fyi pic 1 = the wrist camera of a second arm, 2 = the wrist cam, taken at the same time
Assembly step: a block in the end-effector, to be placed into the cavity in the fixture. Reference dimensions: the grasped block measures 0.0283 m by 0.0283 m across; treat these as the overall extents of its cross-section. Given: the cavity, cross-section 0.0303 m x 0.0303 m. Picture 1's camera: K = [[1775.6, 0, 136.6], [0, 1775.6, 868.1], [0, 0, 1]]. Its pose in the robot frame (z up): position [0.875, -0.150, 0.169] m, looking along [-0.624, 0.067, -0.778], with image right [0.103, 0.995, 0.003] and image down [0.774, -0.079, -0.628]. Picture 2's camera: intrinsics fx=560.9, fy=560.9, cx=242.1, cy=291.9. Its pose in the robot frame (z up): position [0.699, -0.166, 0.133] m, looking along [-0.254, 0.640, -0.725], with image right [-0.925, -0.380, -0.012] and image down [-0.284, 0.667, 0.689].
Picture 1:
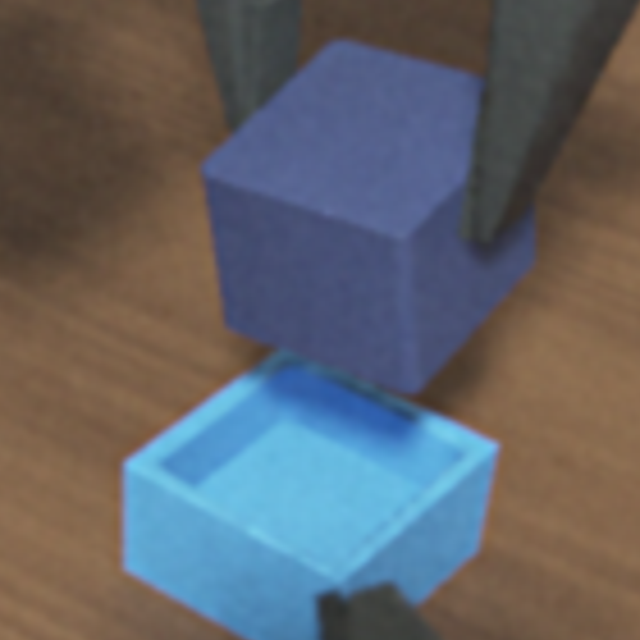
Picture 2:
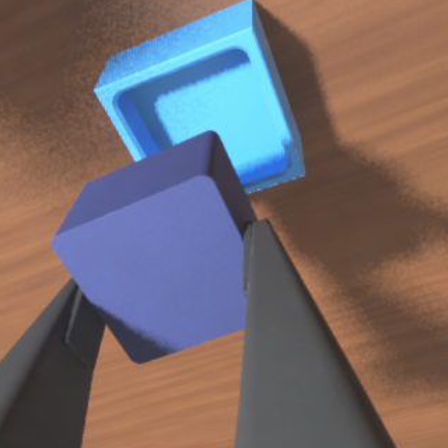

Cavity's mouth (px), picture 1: (312, 453)
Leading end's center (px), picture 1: (378, 292)
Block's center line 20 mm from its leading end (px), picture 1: (369, 148)
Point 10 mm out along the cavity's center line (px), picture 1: (318, 390)
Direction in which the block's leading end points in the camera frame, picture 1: [0.16, 0.56, 0.81]
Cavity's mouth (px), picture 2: (205, 135)
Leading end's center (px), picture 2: (180, 221)
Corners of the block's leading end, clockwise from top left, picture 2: (80, 185), (215, 126), (273, 253), (151, 299)
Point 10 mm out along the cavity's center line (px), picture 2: (202, 159)
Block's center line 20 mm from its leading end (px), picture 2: (169, 273)
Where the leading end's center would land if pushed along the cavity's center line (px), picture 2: (190, 155)
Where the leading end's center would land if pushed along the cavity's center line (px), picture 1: (358, 457)
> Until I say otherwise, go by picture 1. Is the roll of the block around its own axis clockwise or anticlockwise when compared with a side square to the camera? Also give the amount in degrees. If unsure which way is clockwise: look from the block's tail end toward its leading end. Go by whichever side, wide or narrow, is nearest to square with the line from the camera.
Clockwise, 36 deg
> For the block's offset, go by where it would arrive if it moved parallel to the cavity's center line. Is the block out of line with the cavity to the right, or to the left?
right
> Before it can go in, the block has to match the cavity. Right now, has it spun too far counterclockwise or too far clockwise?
counterclockwise
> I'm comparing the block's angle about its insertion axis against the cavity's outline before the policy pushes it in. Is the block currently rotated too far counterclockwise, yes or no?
Yes.
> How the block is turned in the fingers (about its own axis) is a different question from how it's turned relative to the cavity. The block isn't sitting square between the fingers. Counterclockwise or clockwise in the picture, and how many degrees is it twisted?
Counterclockwise, 3°
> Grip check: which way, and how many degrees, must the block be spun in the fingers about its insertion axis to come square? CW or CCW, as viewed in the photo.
CW 3°
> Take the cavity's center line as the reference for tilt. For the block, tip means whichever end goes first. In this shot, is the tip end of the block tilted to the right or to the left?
It's tilted to the right.
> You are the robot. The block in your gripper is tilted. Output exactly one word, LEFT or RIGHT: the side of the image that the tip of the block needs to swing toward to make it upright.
LEFT
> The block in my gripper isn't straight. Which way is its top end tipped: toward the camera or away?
Toward the camera.
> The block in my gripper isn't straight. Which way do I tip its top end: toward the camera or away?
Away from the camera.
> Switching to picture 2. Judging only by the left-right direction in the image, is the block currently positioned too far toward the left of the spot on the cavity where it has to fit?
Yes
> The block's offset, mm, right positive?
-2.6 mm
